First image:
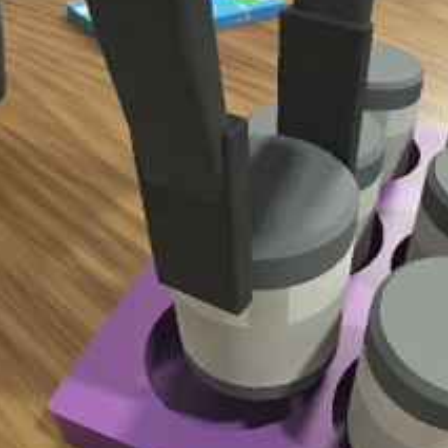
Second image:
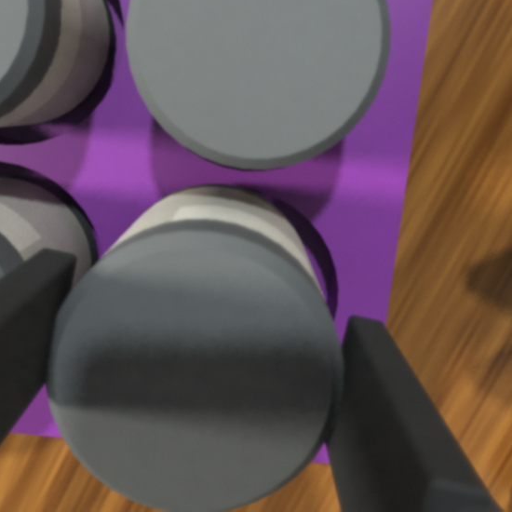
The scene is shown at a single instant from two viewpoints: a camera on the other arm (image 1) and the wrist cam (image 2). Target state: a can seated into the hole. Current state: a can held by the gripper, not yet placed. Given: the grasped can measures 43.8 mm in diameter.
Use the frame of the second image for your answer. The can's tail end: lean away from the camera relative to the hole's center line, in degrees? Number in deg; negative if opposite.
0.0
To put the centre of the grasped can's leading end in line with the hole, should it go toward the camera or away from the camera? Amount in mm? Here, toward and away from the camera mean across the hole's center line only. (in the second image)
Away, 5.7 mm
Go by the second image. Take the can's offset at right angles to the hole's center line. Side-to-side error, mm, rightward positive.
-4.2 mm
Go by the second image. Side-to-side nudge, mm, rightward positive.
4.2 mm
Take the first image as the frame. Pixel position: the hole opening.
(236, 348)
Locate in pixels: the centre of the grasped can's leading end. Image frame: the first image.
(260, 338)
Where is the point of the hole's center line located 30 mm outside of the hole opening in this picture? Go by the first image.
(230, 274)
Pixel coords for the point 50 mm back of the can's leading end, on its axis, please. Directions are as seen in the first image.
(258, 196)
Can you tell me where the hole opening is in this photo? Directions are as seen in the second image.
(229, 294)
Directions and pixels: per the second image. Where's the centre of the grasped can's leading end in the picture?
(214, 273)
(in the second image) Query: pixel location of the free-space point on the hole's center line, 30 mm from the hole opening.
(224, 346)
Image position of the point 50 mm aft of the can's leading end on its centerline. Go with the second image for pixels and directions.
(195, 371)
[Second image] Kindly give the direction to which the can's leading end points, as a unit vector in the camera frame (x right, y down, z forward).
[-0.01, -0.12, 0.99]
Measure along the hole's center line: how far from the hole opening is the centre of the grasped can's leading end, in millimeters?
3.1 mm
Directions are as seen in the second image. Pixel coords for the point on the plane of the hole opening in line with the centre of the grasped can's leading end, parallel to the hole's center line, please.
(215, 269)
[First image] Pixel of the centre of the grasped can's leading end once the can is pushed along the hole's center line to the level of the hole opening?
(260, 344)
